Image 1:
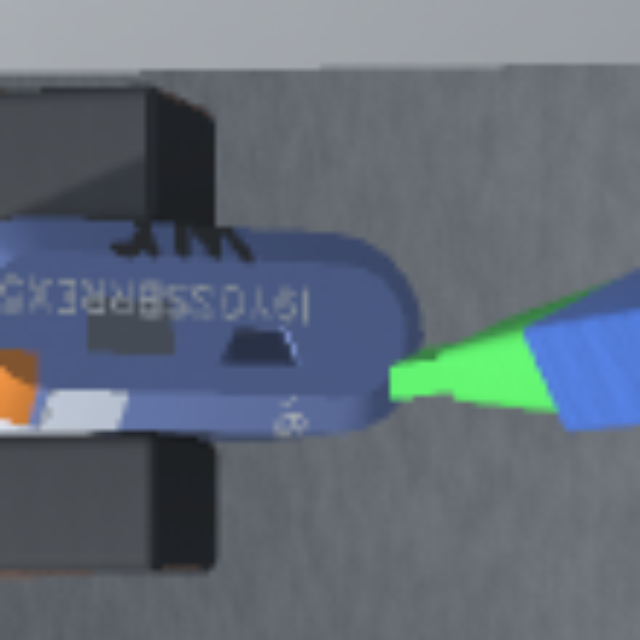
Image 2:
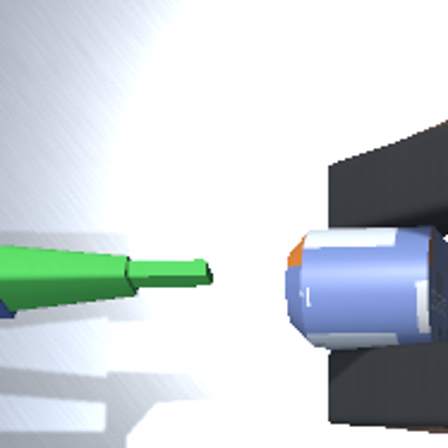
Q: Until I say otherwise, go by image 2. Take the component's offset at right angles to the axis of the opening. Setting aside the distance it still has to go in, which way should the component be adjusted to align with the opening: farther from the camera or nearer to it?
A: Nearer
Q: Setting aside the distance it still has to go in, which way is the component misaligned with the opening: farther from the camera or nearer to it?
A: Farther
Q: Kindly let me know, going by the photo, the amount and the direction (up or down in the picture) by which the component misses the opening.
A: Up, 2.0 mm
